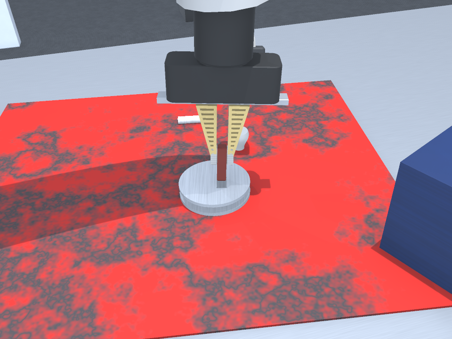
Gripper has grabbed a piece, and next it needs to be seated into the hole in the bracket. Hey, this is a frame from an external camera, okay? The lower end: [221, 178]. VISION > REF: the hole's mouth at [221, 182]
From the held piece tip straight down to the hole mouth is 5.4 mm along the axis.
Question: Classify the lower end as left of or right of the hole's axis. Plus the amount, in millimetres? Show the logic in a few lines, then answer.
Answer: Lower end at [221, 178], hole at [221, 182]
Gap along the axis ≈ 5.4 mm
Pushed straight in, it lands at [221, 182]
Its miss has a component of 0.0 px left
Scale that way ≈ 0.97 px/mm
Offset = 0.0 / 0.97 = 0.0 mm
Final answer: 0.0 mm
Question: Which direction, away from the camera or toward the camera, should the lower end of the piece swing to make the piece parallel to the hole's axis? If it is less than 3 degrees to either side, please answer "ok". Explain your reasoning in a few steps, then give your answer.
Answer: If it were straight, the piece would be seen about 52° from end-on
It's seen about 72° from end-on
Its top leans 72 - 52 = 20° away from the camera, so its lower end points toward the camera
Final answer: Away
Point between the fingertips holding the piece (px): [221, 162]
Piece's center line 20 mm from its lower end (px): [221, 159]
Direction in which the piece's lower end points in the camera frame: [-0.03, 0.96, 0.29]
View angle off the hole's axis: 51 degrees
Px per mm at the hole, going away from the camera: 0.6
